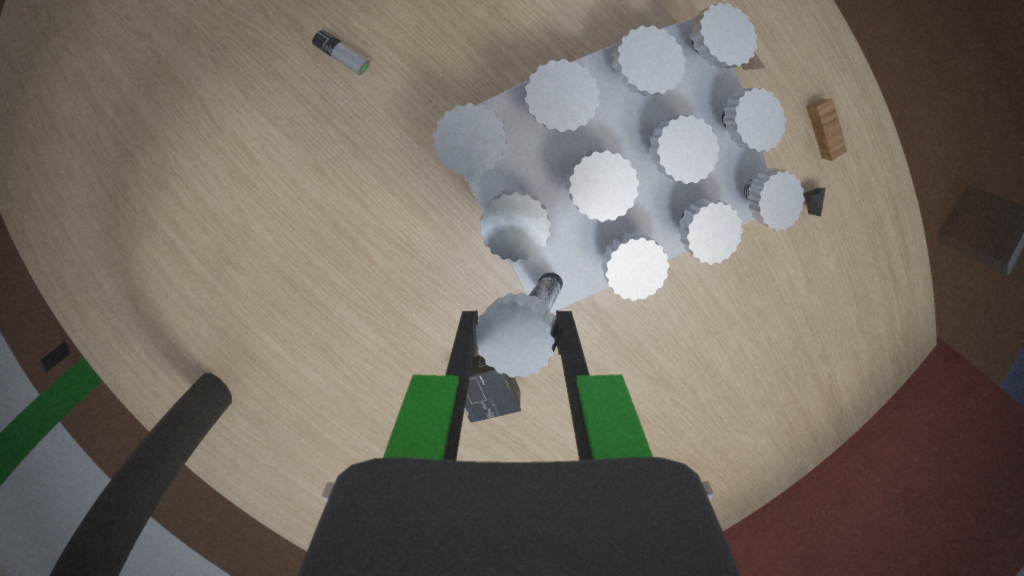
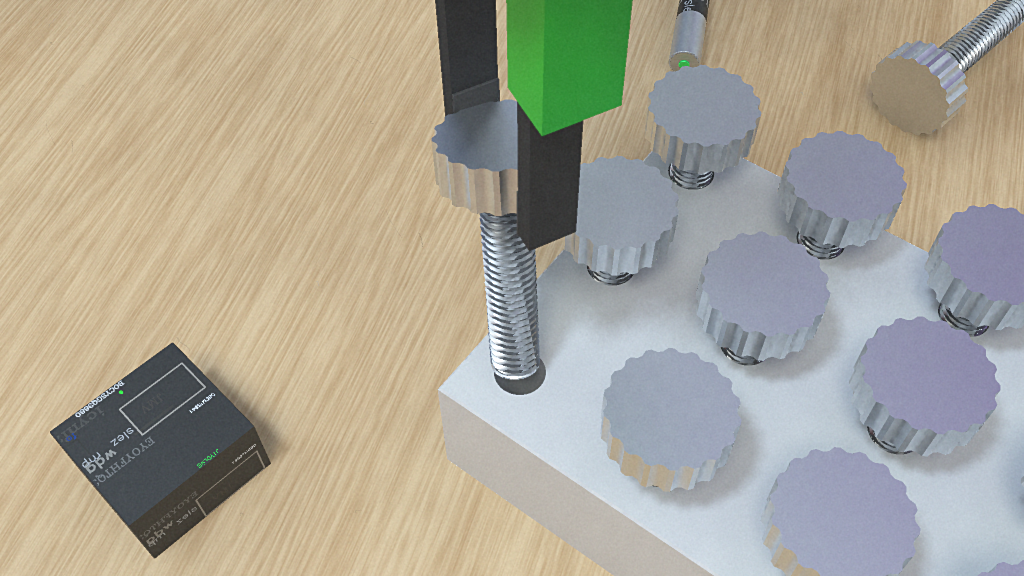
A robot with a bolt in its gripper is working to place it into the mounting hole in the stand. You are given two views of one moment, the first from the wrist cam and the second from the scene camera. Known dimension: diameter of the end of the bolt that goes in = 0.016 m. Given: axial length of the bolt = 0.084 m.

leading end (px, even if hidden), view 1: (549, 288)
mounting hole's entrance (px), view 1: (550, 284)
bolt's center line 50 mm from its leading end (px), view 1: (530, 315)
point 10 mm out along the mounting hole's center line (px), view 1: (551, 290)
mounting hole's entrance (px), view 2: (519, 372)
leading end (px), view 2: (515, 364)
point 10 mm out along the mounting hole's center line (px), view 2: (519, 356)
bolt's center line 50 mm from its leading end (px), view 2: (508, 236)
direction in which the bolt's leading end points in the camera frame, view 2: [0.04, 0.78, 0.62]
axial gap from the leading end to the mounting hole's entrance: 4.4 mm
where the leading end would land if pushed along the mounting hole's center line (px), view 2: (515, 370)
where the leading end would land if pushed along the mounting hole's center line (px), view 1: (548, 285)

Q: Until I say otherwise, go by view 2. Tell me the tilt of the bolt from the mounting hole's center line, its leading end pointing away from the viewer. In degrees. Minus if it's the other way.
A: -17

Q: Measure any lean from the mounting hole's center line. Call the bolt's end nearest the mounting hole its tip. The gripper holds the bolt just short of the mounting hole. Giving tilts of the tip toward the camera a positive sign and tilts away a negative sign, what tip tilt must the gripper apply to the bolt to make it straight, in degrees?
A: -17°

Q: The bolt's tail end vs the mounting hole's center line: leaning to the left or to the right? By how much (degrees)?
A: left, 2°

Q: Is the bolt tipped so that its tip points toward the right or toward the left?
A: Its tip points toward the right.

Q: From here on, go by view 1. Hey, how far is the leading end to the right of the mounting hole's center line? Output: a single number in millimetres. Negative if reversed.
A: -1.3

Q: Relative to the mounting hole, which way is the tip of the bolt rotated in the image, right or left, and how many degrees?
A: Right, 14 degrees

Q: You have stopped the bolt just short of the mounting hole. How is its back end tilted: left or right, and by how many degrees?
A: Left, 14°
